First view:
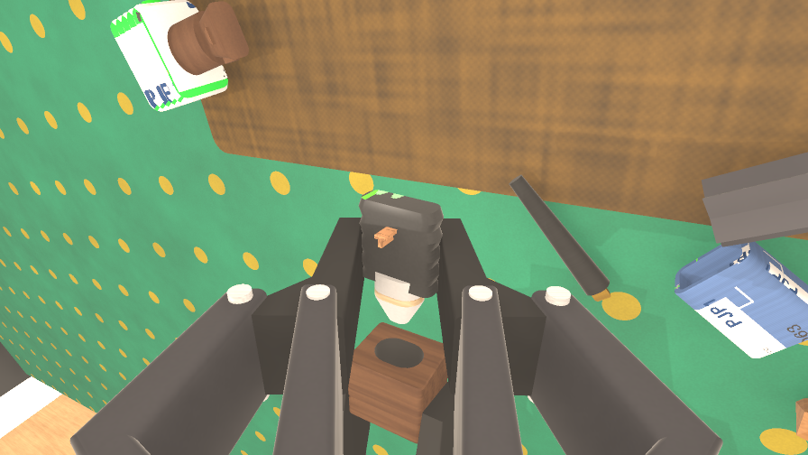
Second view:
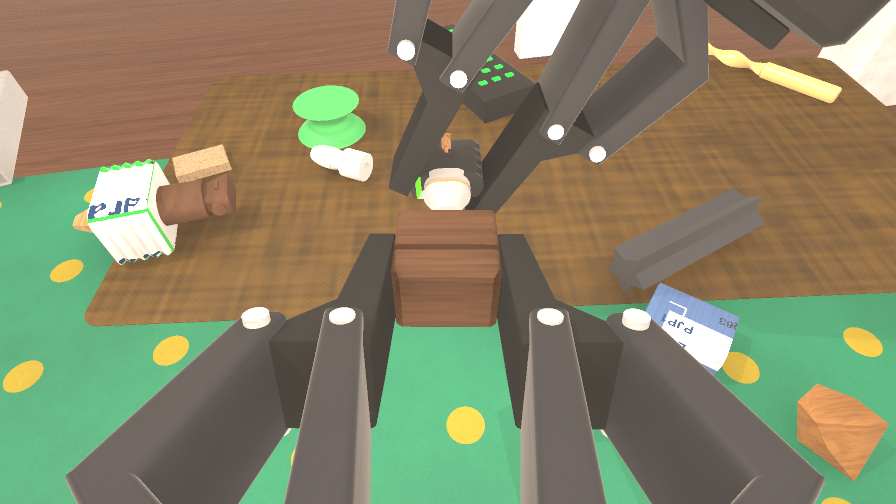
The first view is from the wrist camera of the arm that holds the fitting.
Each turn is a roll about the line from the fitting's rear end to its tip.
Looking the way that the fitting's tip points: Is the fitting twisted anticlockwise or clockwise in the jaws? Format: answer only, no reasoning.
clockwise
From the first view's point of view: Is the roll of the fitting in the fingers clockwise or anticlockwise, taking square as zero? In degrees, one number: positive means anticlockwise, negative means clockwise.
-32
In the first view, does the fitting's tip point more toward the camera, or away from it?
away
